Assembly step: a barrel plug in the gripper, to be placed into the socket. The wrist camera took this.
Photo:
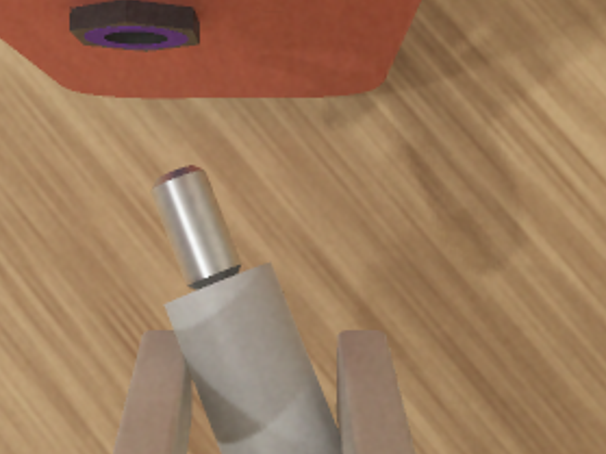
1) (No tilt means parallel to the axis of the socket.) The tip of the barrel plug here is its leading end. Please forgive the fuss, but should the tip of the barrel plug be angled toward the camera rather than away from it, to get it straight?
Yes
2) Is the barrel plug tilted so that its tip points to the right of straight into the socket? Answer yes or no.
no
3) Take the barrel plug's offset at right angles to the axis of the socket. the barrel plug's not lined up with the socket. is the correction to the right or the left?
to the left
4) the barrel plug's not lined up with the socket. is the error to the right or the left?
to the right
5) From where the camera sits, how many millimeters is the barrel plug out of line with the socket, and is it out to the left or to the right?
4 mm, to the right
